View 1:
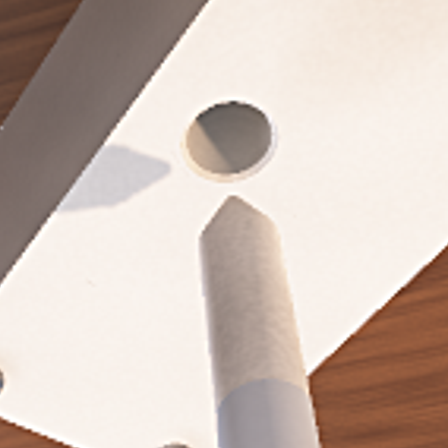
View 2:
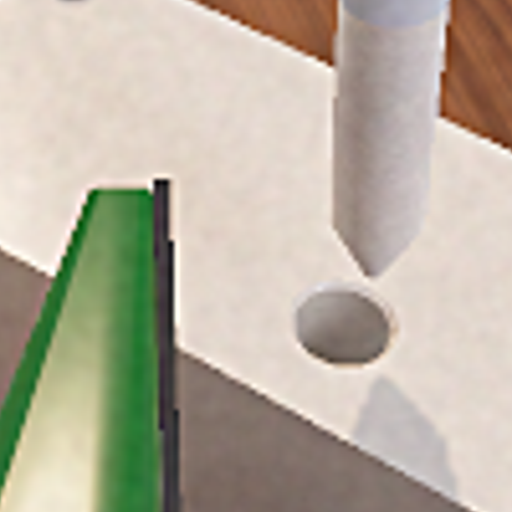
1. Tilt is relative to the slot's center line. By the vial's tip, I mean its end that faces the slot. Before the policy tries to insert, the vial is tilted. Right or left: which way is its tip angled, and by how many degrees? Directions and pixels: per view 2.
Right, 6 degrees
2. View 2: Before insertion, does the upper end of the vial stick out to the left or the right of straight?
left
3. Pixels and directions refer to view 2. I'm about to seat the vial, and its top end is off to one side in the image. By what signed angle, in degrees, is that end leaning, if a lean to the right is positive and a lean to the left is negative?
-6°
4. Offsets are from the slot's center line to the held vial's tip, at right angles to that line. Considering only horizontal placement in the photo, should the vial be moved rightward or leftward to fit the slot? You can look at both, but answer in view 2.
It should be moved leftward.
